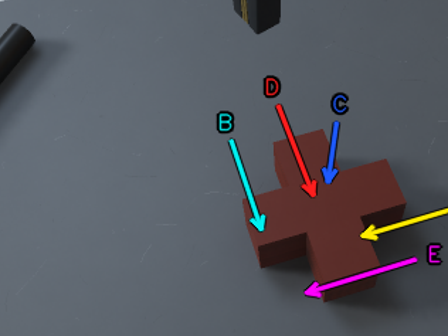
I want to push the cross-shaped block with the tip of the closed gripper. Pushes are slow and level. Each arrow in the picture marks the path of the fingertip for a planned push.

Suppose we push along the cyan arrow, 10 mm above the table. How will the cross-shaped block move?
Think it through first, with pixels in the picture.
The push goes from (231, 141) to (261, 229).
In the picture, it goes mostly down.
The center of mass is at (323, 213).
The push's line passes left of the center of mass.
Pushing down, left of the center of mass, turns it counterclockwise.
Answer: It slides, and turns counterclockwise by about 20° (seen from above).
